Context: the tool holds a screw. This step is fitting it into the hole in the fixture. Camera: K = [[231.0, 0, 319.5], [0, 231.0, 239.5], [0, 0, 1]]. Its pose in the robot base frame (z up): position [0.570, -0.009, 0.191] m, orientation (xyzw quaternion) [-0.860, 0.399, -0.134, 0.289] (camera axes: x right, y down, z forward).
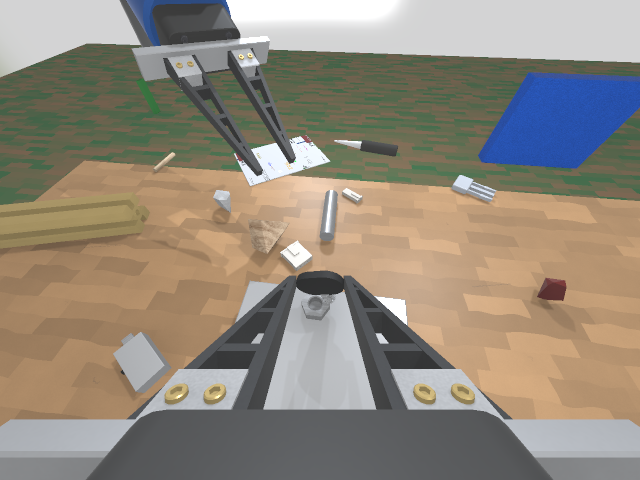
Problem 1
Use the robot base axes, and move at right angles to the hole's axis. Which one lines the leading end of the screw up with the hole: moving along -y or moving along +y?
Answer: +y
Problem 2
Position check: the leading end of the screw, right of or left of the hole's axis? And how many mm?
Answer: right, 10 mm
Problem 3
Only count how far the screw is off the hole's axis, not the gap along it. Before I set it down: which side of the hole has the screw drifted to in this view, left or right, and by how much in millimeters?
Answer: Right, 10 millimeters
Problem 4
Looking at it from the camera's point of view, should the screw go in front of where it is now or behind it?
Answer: front
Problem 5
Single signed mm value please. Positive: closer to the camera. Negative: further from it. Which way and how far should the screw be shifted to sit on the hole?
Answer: 3
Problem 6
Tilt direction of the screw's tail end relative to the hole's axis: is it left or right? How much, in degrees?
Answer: left, 20 degrees
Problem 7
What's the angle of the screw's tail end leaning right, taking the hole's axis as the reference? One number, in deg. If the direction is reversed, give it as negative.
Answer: -20
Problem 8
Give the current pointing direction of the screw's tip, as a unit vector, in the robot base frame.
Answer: [0.15, -0.31, -0.94]
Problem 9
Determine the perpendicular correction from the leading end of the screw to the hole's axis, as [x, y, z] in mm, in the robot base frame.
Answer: [-8.3, 6.0, 0.0]
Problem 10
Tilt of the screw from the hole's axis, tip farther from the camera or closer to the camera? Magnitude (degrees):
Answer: closer, 5 degrees
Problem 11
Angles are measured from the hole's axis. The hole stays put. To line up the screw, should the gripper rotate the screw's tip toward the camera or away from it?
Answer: Rotate the tip 5° away from the camera.
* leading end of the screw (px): (330, 298)
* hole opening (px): (315, 303)
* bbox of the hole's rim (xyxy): [308, 296, 322, 309]
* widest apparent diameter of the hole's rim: 14 px
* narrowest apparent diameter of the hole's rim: 13 px
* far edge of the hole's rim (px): (315, 296)
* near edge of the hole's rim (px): (315, 309)
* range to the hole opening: 16.1 cm
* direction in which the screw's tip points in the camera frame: [0.34, 0.63, 0.70]
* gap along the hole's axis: 1 mm
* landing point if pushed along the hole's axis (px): (330, 299)
